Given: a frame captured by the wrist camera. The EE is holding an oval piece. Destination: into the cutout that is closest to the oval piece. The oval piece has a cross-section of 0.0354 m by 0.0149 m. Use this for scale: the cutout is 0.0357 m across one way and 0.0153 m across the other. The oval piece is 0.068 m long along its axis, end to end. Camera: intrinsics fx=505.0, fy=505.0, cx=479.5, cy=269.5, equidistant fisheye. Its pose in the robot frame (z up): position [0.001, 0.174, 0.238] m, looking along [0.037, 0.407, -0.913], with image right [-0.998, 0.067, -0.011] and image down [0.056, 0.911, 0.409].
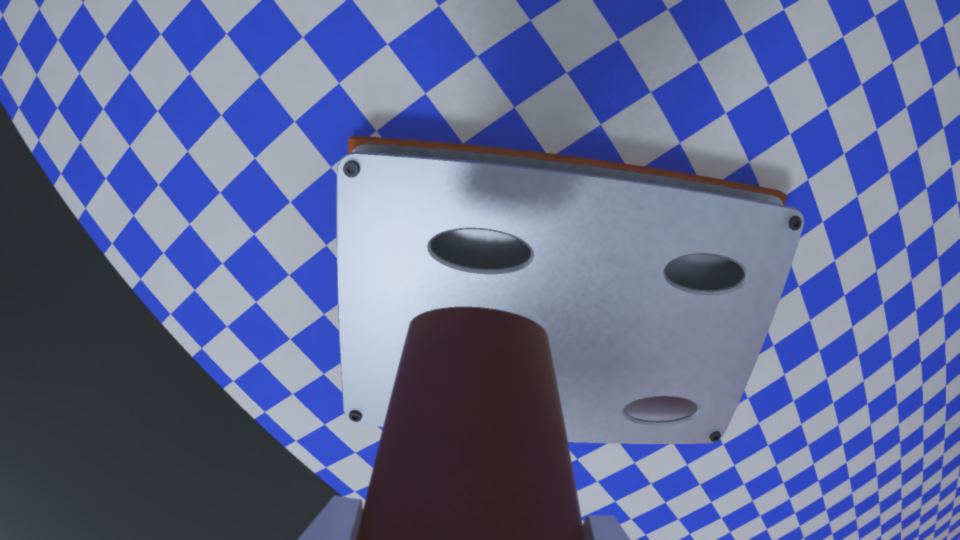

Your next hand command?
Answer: It's lined up and straight, so guide it straight in.

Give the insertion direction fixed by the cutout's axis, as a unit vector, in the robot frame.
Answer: [0.00, 0.00, -1.00]

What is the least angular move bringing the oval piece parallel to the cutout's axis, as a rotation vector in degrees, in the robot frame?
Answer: [0, 0, 0]

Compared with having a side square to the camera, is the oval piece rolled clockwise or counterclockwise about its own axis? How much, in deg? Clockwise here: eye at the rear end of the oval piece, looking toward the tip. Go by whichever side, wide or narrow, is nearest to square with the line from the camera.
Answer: clockwise, 4 deg

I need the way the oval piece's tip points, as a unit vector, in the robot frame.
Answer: [0.00, 0.00, -1.00]
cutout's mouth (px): x=480, y=251
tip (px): x=478, y=333
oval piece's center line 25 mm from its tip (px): x=476, y=395
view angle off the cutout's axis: 22 deg
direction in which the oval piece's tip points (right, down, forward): [0.01, -0.41, 0.91]
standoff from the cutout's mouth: 54.6 mm
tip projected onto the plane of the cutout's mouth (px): x=480, y=251
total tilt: 0 deg
